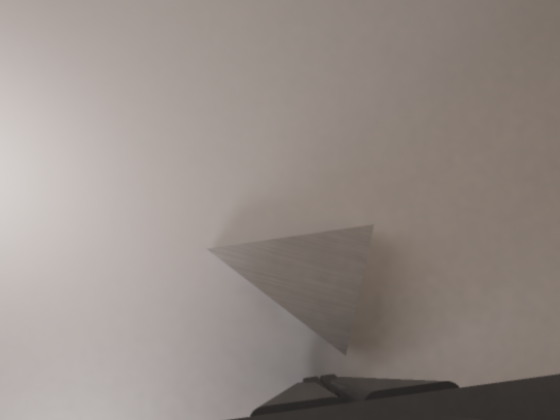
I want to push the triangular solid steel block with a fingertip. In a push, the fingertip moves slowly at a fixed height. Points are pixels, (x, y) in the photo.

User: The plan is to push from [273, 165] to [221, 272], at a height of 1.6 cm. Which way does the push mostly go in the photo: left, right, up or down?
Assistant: down

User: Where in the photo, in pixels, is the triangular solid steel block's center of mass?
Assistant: [303, 274]

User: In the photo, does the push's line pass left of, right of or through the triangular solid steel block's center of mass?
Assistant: Left of it

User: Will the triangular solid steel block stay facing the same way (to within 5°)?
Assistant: No
